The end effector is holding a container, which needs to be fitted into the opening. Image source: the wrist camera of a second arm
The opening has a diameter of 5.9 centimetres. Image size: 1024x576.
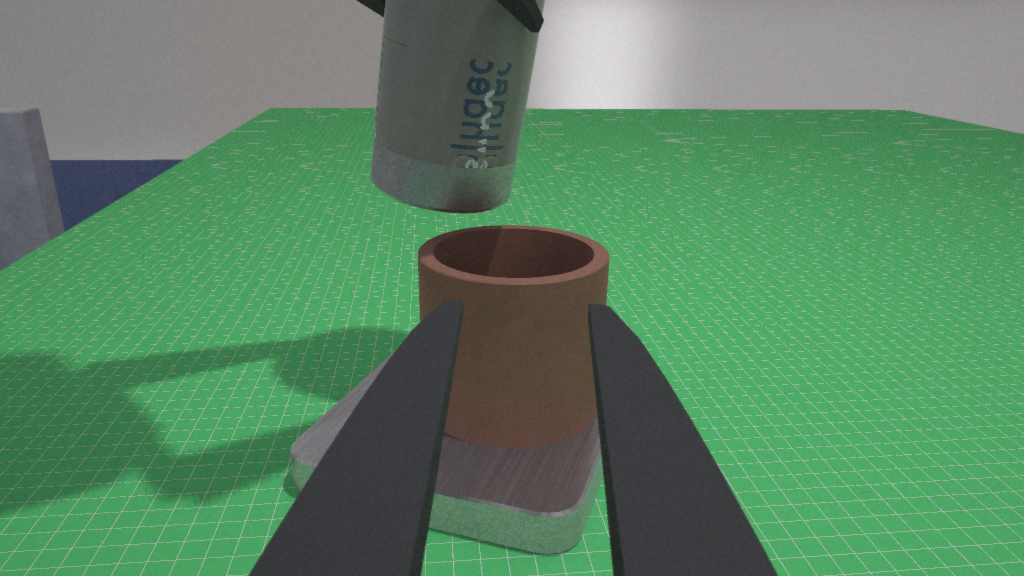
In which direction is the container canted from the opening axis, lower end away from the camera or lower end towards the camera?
away
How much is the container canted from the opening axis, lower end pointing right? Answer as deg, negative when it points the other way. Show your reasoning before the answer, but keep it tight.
Lower end at (440, 188)
50 mm back along its center line: (457, 60)
If it were straight, that would be at (438, 57)
The difference has a component of 19.9 px right
At about 2.7 px/mm, that's 19.9 / 2.7 = 7.4 mm
Its rear end leans asin(7.4 / 50) = 9° that way, so its lower end points left
So: -9
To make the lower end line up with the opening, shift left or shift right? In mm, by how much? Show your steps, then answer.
Lower end at (440, 188), opening at (513, 250)
Gap along the axis ≈ 15.4 mm
Pushed straight in, it lands at (441, 226)
Its miss has a component of 71.9 px left
Scale that way ≈ 2.59 px/mm
Offset = 71.9 / 2.59 = 27.8 mm
So: right, 27.8 mm
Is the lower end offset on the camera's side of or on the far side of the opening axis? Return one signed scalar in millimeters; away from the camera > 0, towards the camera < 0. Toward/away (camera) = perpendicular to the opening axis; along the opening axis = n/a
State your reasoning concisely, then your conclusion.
Lower end at (440, 188), opening at (513, 250)
Gap along the axis ≈ 15.4 mm
Pushed straight in, it lands at (441, 226)
Its miss has a component of 24.4 px away from the camera
Scale that way ≈ 0.75 px/mm
Offset = 24.4 / 0.75 = 32.5 mm
So: 32.5
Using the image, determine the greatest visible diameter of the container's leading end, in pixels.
130 px
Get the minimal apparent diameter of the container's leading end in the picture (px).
42 px
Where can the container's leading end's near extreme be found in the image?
(436, 211)
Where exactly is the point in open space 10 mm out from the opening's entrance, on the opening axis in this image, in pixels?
(514, 224)
